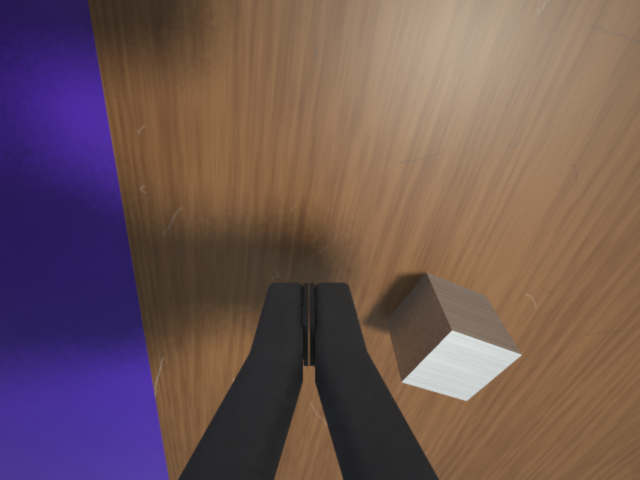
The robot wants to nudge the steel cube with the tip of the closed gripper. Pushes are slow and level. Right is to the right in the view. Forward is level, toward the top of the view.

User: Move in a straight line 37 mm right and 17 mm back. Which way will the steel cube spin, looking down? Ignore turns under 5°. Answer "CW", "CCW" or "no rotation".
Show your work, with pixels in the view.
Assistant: The push goes from [309, 303] to [429, 340].
In the view, it goes mostly right.
The center of mass is at [446, 336]. Projected to the push's height, it's at [452, 351].
The push's line passes through the center of mass.
Pushing right, through the center of mass, slides it with almost no turn.
Answer: no rotation

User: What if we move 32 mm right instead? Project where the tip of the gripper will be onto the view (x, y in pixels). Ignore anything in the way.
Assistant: [423, 301]

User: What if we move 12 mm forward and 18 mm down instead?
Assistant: [308, 231]
